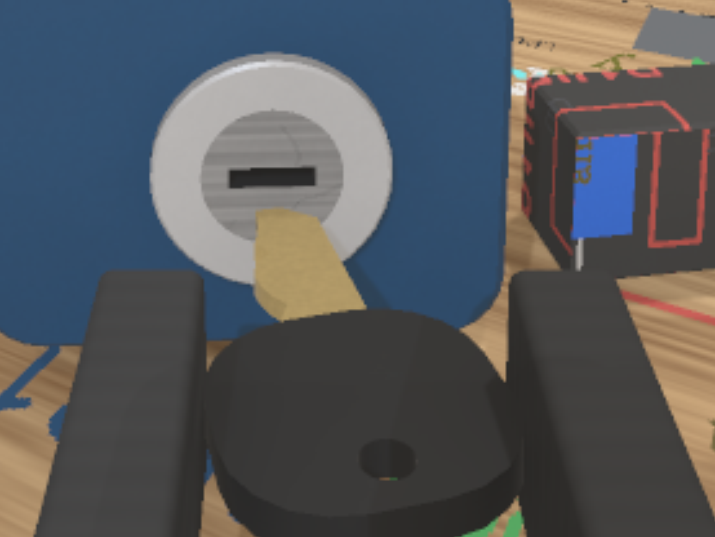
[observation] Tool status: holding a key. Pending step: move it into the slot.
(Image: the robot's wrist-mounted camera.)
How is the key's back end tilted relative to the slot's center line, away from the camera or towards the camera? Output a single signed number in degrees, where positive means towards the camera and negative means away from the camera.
5.0

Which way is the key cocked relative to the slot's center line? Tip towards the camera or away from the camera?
away

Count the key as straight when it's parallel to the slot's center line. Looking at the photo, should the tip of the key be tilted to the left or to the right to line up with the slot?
To the right.

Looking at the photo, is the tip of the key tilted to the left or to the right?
To the left.

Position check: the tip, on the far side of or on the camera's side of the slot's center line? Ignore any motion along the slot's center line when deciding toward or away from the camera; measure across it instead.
far side

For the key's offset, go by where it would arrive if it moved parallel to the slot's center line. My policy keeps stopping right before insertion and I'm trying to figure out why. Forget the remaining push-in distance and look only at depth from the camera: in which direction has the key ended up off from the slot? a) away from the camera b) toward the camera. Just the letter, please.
a

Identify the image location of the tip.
(267, 217)

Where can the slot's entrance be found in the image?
(272, 177)

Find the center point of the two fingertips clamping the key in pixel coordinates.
(355, 357)

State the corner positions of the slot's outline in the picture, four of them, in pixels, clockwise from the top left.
(228, 168), (315, 166), (315, 185), (228, 188)

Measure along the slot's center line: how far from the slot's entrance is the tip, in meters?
0.0025 m

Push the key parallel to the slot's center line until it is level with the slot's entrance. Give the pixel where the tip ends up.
(266, 203)

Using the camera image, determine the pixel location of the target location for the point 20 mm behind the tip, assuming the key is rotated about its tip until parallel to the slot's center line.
(279, 359)

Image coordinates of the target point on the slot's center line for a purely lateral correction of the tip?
(273, 190)
